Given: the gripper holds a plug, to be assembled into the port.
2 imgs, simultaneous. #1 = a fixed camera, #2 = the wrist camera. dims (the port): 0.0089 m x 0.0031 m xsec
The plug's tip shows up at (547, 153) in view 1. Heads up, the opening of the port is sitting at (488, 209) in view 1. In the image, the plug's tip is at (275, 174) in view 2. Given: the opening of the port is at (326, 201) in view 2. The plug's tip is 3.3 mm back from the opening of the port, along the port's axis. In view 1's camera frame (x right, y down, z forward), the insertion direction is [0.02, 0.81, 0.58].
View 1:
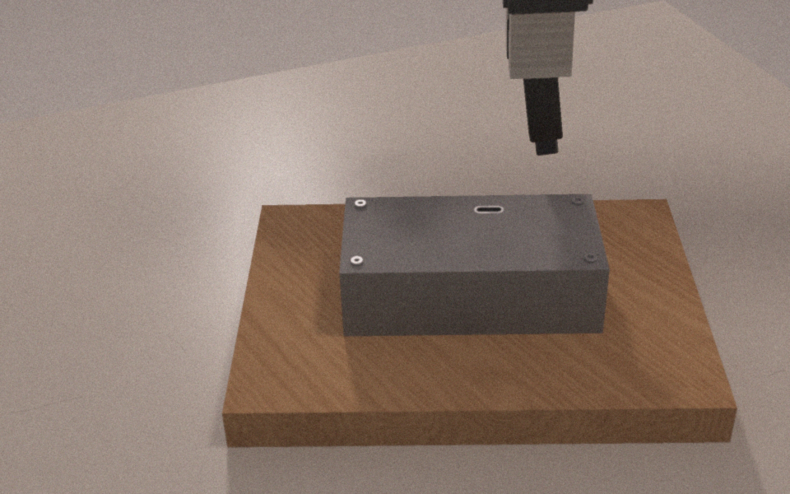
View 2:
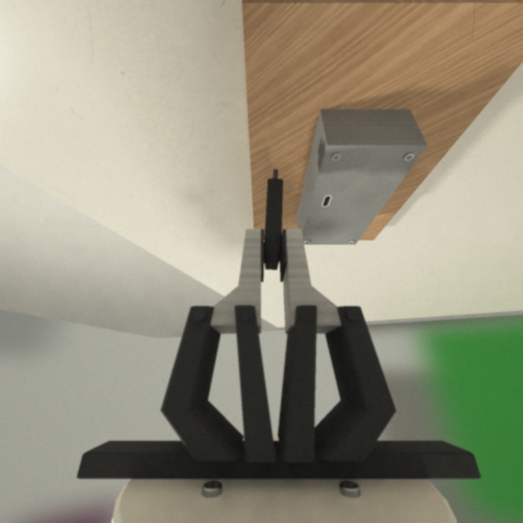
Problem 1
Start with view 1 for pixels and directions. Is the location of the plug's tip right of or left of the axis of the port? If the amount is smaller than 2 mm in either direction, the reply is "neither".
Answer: right

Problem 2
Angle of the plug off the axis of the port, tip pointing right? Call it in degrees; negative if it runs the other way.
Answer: 8

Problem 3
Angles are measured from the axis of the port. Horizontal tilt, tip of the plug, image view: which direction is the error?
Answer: Right

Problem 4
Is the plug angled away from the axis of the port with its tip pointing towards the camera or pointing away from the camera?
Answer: towards

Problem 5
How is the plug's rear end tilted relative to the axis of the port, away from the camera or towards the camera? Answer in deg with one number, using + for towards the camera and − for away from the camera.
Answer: -2

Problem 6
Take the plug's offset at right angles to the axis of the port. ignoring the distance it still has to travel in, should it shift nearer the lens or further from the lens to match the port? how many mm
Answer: nearer the lens, 34.0 mm

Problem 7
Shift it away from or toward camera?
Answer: Toward
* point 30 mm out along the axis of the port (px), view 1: (491, 134)
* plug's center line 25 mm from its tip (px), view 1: (541, 92)
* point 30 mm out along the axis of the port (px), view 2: (333, 245)
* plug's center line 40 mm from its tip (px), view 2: (272, 249)
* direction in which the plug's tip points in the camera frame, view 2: [0.05, -0.94, 0.33]
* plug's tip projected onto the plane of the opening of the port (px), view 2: (275, 169)
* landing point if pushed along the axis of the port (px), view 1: (546, 161)

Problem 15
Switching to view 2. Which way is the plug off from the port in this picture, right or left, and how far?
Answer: Left, 25.3 mm
